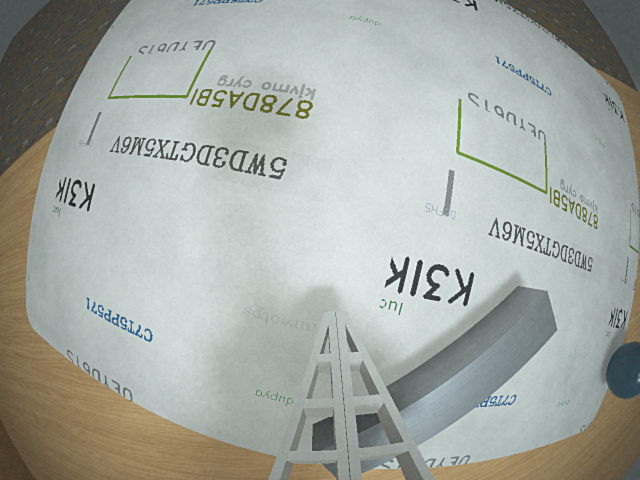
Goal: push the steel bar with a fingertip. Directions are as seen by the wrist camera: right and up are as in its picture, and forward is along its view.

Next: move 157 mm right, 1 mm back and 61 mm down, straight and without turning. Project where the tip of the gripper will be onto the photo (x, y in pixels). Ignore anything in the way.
(558, 376)

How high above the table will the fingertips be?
20 mm

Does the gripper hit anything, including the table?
Yes

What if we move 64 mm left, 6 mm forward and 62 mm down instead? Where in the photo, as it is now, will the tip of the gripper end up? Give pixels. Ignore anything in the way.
(216, 411)

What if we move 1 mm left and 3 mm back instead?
(332, 317)
